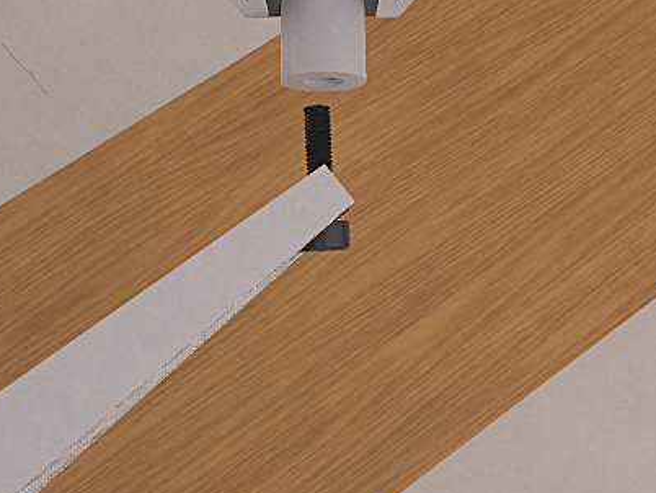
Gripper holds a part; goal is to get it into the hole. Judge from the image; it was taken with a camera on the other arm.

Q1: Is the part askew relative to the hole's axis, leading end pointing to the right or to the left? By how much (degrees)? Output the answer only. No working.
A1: Left, 2°
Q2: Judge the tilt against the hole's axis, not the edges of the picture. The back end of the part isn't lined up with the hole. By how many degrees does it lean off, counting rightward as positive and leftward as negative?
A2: +2°
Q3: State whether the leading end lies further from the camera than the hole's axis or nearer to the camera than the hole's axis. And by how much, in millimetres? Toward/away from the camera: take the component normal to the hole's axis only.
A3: Further, 1.2 mm
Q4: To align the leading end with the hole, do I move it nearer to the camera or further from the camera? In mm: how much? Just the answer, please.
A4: Nearer, 1.2 mm
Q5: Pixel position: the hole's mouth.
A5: (323, 82)
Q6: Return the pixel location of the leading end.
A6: (316, 107)
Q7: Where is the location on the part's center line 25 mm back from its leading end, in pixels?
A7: (323, 249)
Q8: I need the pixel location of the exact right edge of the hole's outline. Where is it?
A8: (338, 82)
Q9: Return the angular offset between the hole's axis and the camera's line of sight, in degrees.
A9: 76°
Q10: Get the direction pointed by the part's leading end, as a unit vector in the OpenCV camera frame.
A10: [-0.05, -0.98, 0.17]
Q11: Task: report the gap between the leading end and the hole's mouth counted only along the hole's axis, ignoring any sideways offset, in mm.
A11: 4.3 mm
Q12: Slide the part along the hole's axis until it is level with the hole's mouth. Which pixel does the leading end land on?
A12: (316, 83)
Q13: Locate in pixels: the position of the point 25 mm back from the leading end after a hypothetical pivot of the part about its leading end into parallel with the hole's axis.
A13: (318, 249)
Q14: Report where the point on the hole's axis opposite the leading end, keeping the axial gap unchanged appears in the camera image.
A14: (323, 105)
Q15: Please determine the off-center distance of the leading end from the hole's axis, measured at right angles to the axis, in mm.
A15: 1.7 mm
